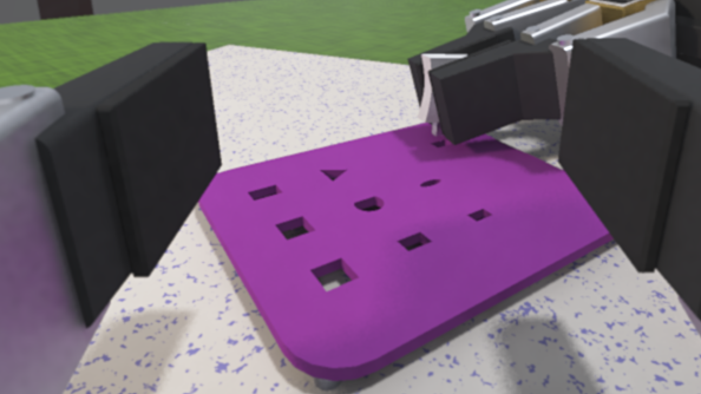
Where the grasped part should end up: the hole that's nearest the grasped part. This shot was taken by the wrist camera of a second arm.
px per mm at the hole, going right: 3.0
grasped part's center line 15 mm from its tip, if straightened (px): (444, 92)
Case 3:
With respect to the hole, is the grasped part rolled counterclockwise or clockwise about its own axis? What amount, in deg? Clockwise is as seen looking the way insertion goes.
Can't tell exactly from this view: somewhere between 31° clockwise and 1° counterclockwise. A closer look or another angle would help.
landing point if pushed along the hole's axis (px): (441, 143)
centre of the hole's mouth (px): (441, 143)
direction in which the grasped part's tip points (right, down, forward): [-0.06, 0.98, 0.21]
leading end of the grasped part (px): (441, 134)
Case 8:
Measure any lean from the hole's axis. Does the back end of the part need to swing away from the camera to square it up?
No
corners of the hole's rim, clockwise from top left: (430, 143), (445, 139), (452, 143), (438, 147)
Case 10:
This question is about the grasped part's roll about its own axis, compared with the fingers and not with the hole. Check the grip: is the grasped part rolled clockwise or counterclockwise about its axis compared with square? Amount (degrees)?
Hard to tell from this view: probably between 19° clockwise and 13° counterclockwise. I'd look again from closer, or from another side.
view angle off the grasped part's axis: 73°
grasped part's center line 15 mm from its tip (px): (445, 91)
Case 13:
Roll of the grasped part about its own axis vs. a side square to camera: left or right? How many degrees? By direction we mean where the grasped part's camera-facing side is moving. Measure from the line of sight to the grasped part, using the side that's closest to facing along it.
Hard to tell from this view: somewhere between 16° right and 49° right. I'd look again from closer, or from another side.
